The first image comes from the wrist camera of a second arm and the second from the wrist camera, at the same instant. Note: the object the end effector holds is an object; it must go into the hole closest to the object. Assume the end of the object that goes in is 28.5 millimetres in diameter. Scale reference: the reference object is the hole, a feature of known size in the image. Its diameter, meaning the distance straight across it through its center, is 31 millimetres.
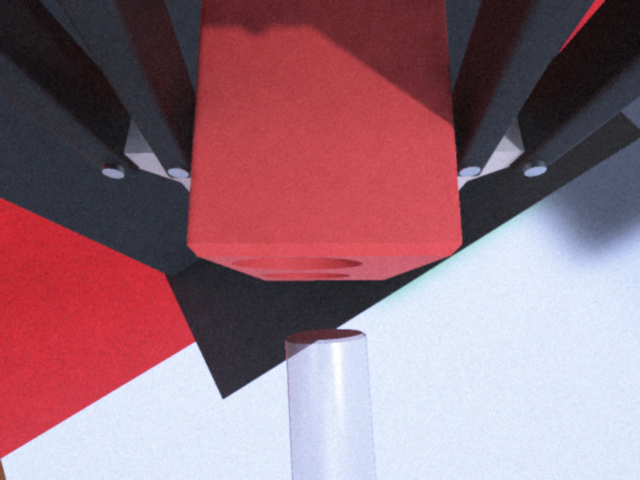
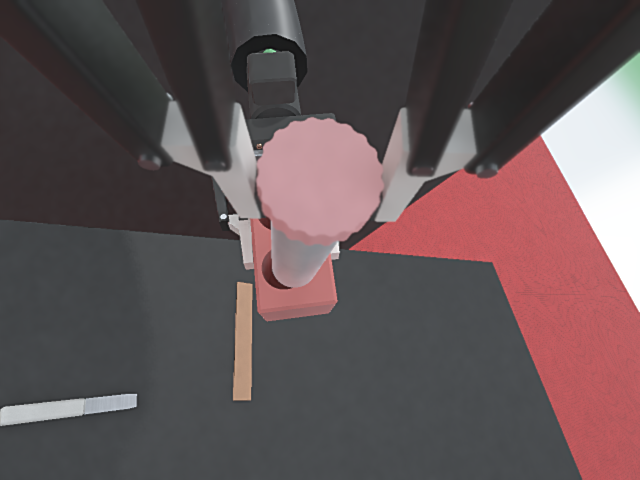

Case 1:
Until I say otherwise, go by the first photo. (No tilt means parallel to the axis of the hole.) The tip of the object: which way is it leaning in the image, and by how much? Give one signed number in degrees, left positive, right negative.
3°
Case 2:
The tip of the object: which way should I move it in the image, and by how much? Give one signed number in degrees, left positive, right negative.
-3°
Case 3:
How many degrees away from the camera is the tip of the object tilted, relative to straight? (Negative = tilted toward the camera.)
-3°
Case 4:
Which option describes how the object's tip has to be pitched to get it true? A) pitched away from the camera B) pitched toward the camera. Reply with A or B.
A
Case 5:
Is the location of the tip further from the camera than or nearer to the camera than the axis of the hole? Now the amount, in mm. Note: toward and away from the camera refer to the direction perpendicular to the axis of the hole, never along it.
further, 3.9 mm
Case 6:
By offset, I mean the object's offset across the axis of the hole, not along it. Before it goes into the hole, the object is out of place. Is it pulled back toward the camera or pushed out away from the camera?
Pushed out
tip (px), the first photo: [325, 334]
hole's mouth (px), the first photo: [306, 276]
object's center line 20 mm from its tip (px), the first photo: [329, 393]
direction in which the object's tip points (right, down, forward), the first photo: [-0.06, -0.99, 0.12]
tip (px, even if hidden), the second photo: [294, 265]
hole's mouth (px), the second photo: [284, 267]
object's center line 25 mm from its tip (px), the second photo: [296, 257]
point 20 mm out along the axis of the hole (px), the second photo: [283, 260]
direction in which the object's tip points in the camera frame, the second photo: [-0.13, 0.26, 0.96]
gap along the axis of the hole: 20.0 mm
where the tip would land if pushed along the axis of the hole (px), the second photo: [294, 271]
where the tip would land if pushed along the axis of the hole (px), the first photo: [325, 276]
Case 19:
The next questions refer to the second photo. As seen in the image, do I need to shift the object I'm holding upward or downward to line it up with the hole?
upward
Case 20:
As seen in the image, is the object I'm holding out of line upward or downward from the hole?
downward
